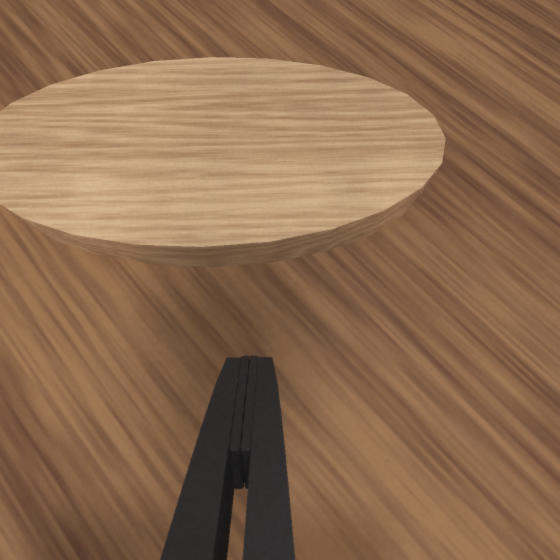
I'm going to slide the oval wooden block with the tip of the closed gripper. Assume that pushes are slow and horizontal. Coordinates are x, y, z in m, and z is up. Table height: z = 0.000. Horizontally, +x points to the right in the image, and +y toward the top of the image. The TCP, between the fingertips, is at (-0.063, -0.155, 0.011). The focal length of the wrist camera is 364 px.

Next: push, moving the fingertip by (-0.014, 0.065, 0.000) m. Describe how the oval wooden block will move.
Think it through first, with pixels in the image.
The push goes from (251, 373) to (216, 192).
In the image, it goes mostly up.
The center of mass is at (211, 160).
The push's line passes through the center of mass.
Pushing up, through the center of mass, slides it with almost no turn.
Answer: It slides along with almost no turn.

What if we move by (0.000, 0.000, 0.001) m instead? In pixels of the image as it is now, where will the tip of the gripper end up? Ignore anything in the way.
(250, 373)
